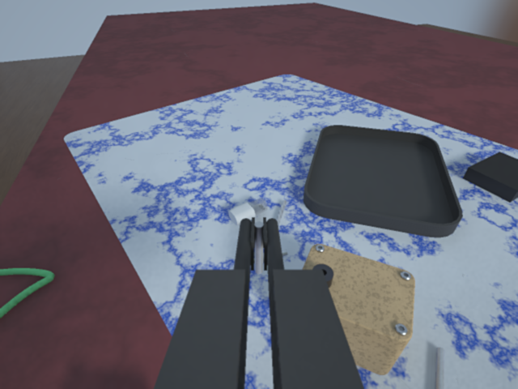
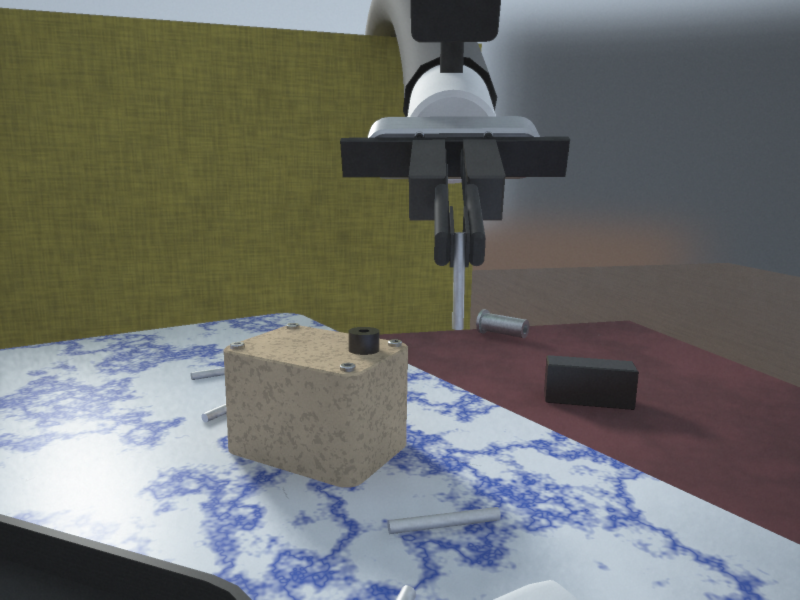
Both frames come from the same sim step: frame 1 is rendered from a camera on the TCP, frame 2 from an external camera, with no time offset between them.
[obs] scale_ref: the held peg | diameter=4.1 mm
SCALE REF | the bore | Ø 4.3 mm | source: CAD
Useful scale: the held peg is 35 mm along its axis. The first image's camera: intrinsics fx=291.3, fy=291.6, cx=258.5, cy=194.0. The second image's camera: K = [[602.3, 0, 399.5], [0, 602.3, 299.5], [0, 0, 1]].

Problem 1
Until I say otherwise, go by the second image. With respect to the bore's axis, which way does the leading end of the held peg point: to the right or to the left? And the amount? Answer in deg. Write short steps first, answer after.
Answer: Leading end at (457, 328)
30 mm back along its center line: (459, 247)
If it were straight, that would be at (461, 247)
The difference has a component of 1.5 px to the left
At about 2.78 px/mm, that's 1.5 / 2.78 = 0.5 mm
Its back end leans asin(0.5 / 30) = 1° that way, so its leading end points to the right
Final answer: Right, 1°
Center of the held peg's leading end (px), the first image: (258, 271)
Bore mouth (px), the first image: (322, 272)
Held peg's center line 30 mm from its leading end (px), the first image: (258, 232)
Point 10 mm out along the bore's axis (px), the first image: (325, 260)
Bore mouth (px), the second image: (364, 330)
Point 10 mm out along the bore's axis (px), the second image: (364, 304)
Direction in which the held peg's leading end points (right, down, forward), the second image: [0.00, 0.98, 0.21]
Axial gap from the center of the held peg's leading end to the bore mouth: 2.0 mm
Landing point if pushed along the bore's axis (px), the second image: (457, 333)
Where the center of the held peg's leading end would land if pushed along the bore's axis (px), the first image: (259, 273)
